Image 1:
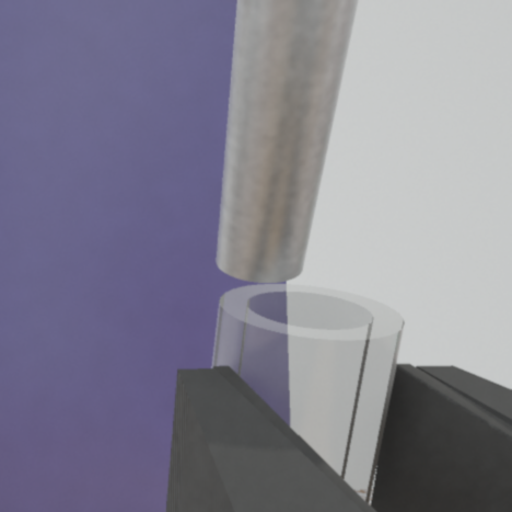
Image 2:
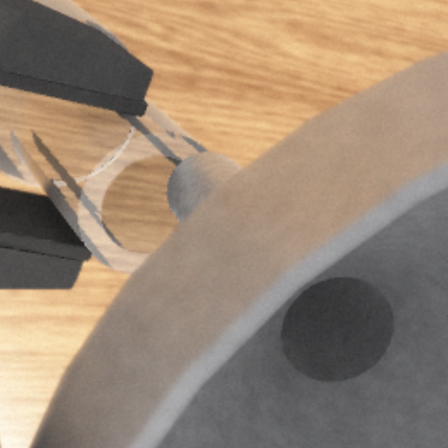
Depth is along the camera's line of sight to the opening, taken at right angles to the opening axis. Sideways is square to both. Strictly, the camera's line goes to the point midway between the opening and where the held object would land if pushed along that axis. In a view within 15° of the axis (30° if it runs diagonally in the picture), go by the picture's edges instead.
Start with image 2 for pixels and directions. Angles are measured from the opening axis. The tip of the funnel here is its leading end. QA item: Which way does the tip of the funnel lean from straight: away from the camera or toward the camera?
The tip leans 11° away from the camera.

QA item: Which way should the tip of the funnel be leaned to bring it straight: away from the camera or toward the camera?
The tip should be leaned 11° toward the camera.

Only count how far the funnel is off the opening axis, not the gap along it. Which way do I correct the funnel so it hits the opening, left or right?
left

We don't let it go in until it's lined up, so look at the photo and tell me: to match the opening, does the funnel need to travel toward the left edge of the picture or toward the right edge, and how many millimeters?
Toward the left edge, 5.1 mm

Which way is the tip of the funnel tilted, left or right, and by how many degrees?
Right, 2 degrees

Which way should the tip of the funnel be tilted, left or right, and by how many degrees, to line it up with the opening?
Left, 2 degrees

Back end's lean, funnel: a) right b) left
b
